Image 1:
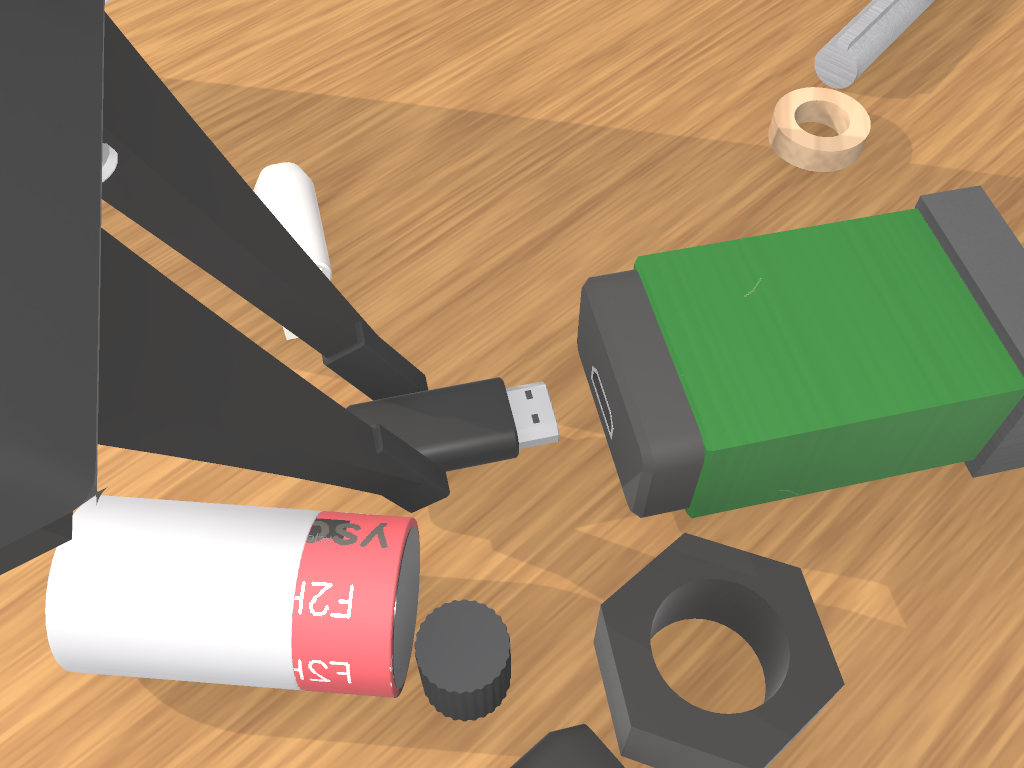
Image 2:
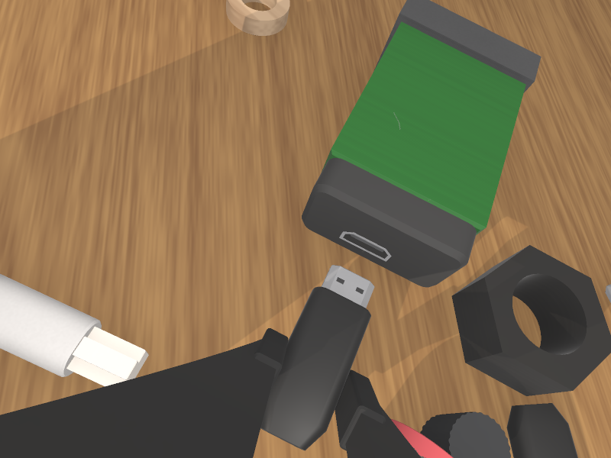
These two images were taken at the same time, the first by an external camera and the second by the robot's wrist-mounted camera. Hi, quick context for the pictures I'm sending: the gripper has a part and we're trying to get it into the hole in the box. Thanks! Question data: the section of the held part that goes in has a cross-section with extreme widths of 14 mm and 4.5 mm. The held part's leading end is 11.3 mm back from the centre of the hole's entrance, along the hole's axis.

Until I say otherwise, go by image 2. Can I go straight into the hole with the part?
Yes. It's lined up and straight, so push it straight in.

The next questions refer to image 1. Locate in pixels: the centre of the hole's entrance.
(602, 399)

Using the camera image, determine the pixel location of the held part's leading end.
(551, 408)

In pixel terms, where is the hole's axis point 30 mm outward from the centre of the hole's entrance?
(465, 425)

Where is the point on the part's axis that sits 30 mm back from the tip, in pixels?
(412, 435)

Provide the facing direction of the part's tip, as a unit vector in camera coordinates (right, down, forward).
[0.98, -0.19, 0.12]

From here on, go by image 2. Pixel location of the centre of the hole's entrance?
(366, 245)

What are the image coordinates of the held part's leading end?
(353, 275)

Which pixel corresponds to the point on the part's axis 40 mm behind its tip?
(295, 408)

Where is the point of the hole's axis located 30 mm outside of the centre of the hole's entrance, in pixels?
(328, 332)

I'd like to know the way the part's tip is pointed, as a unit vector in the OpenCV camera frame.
[0.41, -0.79, 0.46]

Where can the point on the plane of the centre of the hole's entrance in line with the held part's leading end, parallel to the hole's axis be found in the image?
(366, 245)

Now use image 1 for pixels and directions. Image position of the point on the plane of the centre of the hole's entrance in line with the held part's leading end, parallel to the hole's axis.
(602, 398)
